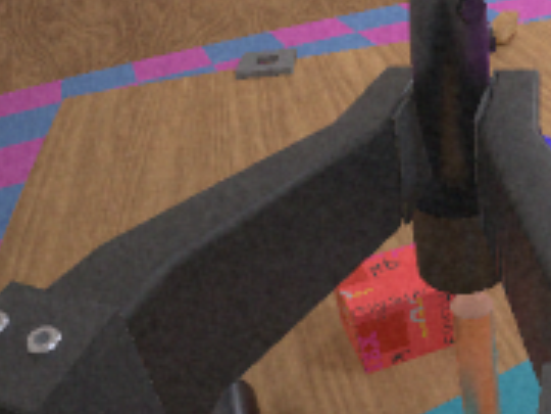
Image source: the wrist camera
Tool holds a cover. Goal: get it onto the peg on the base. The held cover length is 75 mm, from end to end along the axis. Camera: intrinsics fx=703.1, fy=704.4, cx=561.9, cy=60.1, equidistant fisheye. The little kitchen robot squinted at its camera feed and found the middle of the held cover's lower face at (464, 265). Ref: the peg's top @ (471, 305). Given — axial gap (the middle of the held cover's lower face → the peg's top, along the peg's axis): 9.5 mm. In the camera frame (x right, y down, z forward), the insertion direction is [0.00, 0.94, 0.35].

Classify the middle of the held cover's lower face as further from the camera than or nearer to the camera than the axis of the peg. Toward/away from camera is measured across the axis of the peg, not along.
further
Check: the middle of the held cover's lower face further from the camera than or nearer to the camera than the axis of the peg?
further
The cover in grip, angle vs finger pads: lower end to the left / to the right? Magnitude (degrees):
0°
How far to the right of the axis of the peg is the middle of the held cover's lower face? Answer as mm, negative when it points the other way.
-1
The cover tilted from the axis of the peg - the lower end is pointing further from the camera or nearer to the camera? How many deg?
1° further
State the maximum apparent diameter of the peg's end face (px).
43
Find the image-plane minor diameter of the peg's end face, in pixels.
27
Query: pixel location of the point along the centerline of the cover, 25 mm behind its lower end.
(456, 159)
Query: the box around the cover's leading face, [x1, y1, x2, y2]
[417, 238, 511, 295]
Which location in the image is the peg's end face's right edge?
(493, 303)
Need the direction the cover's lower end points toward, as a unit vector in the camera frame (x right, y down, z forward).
[-0.01, 0.93, 0.37]
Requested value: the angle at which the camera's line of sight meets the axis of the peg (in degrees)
50
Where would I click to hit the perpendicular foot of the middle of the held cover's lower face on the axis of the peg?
(468, 270)
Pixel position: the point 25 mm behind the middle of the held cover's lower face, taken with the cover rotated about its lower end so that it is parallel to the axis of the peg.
(455, 159)
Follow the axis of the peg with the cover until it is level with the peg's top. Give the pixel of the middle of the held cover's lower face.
(467, 300)
